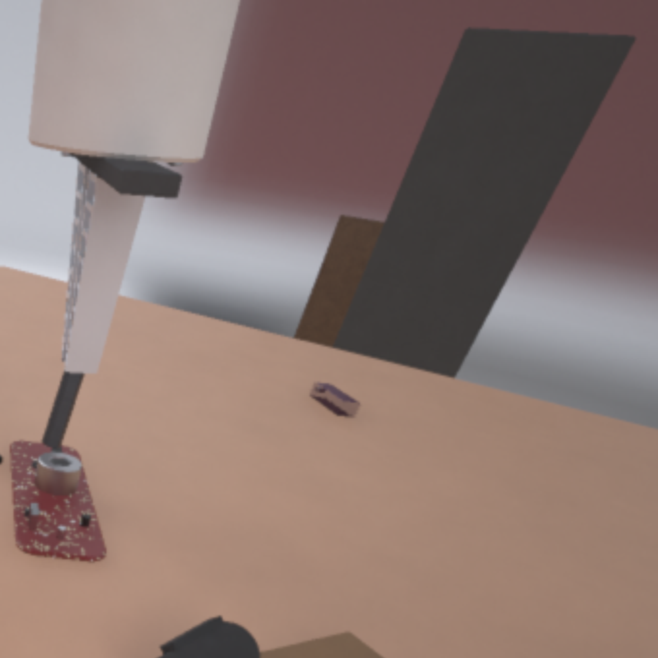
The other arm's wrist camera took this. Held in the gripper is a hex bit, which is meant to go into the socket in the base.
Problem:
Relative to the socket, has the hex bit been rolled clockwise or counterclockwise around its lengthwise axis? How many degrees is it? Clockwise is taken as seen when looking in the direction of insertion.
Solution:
Hard to tell from this view: probably between 11° clockwise and 34° counterclockwise. I'd look again from closer, or from another side.
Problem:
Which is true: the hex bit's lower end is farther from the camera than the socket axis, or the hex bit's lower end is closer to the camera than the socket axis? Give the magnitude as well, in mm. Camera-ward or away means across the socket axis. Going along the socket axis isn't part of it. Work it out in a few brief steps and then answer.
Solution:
Tip at (50, 445), socket at (60, 461)
Gap along the axis ≈ 2.9 mm
Pushed straight in, it lands at (49, 451)
Its miss has a component of 7.3 px farther from the camera
Scale that way ≈ 0.87 px/mm
Offset = 7.3 / 0.87 = 8.4 mm
Final answer: Farther, 8.4 mm
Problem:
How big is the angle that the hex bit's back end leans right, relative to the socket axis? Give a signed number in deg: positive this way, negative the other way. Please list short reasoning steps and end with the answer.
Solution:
Tip at (50, 445)
30 mm back along its center line: (72, 379)
If it were straight, that would be at (63, 380)
The difference has a component of 8.3 px right
At about 2.33 px/mm, that's 8.3 / 2.33 = 3.6 mm
Its back end leans asin(3.6 / 30) = 7° that way, so its tip points left
Final answer: 7
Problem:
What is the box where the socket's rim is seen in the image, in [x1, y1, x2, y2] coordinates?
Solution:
[49, 456, 70, 465]
